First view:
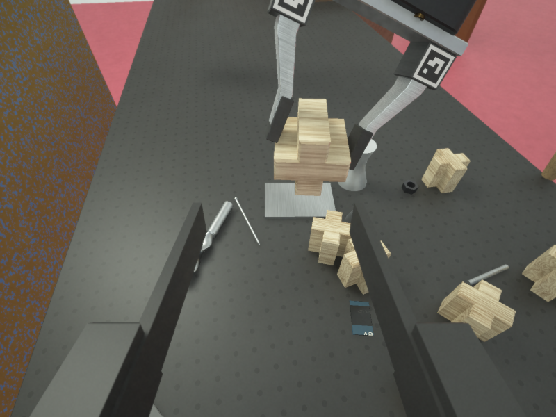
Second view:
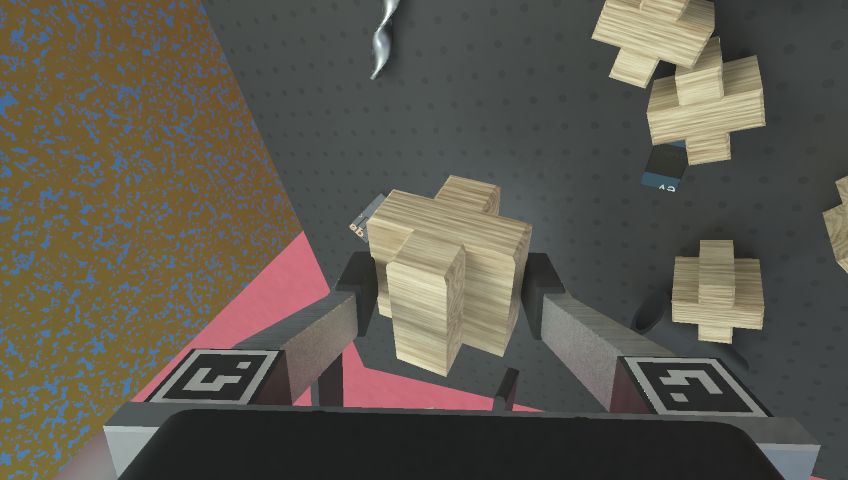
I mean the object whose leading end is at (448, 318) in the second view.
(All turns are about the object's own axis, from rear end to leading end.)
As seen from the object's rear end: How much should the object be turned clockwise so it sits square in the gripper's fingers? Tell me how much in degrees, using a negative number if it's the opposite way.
-22
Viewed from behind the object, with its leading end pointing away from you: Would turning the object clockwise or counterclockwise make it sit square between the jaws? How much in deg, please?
22° counterclockwise
